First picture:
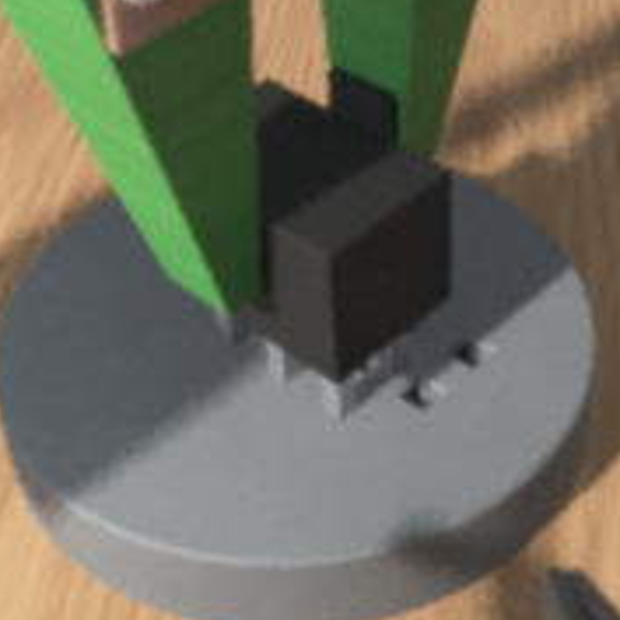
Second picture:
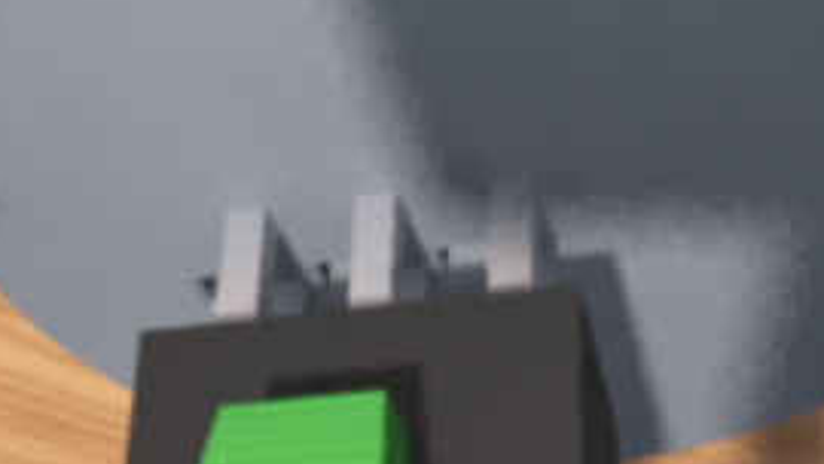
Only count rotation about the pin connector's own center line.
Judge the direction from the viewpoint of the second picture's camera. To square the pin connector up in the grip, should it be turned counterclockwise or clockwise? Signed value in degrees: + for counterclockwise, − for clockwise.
0
